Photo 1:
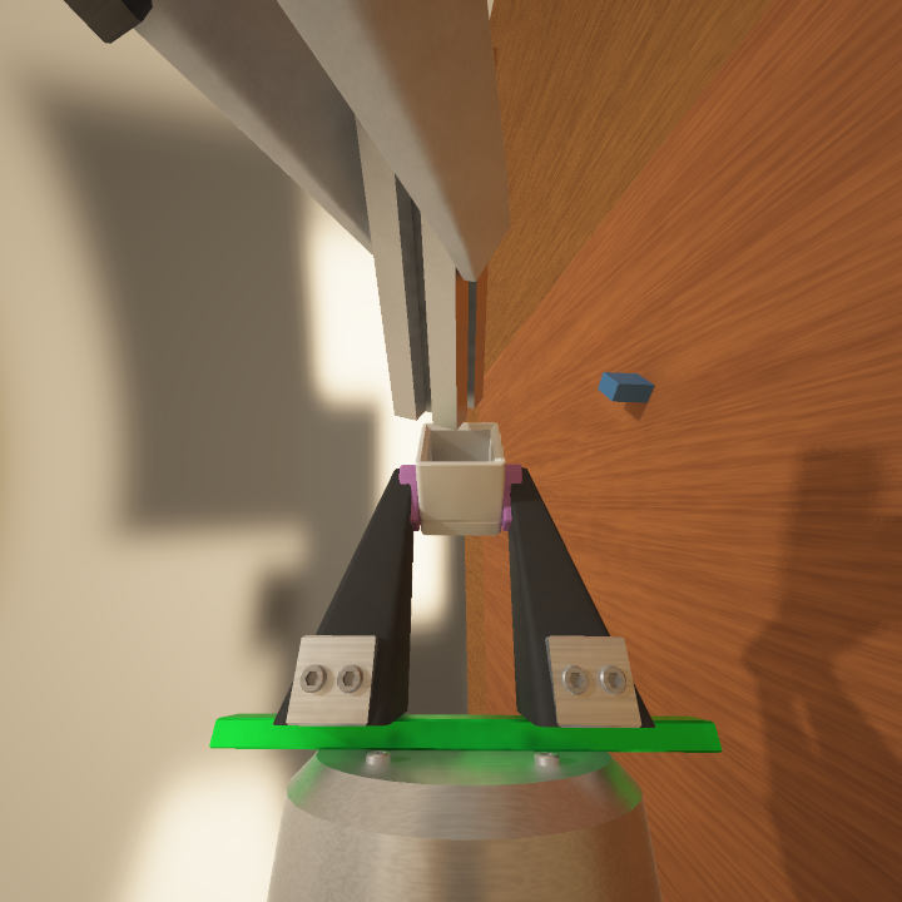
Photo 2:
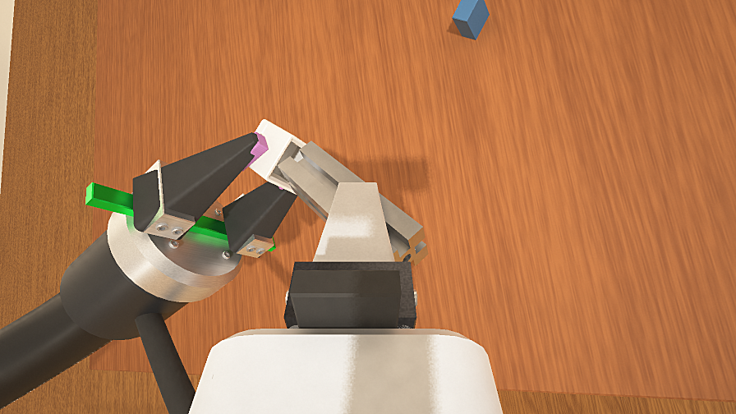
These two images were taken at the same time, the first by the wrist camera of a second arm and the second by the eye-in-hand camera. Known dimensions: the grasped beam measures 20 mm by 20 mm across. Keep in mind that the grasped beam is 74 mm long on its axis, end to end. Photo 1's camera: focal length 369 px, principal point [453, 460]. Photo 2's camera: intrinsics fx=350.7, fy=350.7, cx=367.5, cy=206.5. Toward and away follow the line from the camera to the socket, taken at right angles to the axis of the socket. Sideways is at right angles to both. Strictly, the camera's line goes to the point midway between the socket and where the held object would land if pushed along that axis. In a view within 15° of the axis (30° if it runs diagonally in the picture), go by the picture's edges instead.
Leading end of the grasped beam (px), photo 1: [440, 406]
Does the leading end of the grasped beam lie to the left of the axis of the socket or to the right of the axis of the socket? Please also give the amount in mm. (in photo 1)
Left, 6.0 mm
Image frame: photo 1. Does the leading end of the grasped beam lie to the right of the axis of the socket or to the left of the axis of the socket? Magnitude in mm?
Left, 6.0 mm
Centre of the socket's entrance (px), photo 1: [460, 441]
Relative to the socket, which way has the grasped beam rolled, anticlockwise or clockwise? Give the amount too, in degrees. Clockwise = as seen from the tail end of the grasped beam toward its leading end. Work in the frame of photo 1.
Clockwise, 24°
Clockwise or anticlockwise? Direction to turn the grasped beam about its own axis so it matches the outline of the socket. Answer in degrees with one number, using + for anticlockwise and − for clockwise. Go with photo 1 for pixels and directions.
+24
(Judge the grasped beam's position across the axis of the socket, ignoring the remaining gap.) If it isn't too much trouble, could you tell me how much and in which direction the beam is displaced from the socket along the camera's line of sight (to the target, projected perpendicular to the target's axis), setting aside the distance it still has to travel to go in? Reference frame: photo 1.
2.2 mm away from the camera
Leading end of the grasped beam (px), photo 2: [302, 167]
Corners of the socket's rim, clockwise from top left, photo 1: [430, 426], [490, 425], [495, 458], [425, 458]
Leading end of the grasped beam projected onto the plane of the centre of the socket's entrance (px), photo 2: [290, 159]
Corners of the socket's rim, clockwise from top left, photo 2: [292, 142], [318, 158], [299, 190], [271, 176]
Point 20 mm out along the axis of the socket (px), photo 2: [319, 182]
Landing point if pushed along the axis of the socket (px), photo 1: [441, 438]
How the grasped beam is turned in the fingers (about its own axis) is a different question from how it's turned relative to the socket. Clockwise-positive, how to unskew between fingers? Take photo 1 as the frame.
+17°
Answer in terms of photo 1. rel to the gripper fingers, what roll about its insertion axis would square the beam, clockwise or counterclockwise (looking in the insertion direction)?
clockwise
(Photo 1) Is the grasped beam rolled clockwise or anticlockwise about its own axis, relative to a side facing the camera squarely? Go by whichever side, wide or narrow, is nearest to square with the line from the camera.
Clockwise
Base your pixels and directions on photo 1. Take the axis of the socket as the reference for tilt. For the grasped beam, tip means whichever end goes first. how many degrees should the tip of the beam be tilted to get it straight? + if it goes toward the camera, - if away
+6°
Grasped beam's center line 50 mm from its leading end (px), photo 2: [366, 222]
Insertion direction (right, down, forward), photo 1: [0.02, 0.84, 0.54]
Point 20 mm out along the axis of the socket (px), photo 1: [459, 380]
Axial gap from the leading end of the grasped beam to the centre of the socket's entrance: 11.1 mm
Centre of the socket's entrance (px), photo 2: [296, 167]
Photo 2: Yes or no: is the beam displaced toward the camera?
Yes
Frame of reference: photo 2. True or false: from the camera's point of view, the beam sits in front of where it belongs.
True
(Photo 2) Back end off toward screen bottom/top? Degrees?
Toward screen bottom, 6°
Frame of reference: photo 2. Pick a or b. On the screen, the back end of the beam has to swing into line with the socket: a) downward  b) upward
b
